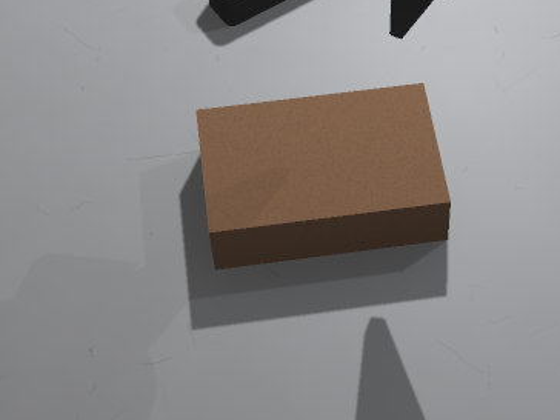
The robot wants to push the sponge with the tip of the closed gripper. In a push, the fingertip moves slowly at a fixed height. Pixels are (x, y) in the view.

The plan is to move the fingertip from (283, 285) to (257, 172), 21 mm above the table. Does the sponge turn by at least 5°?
Yes.
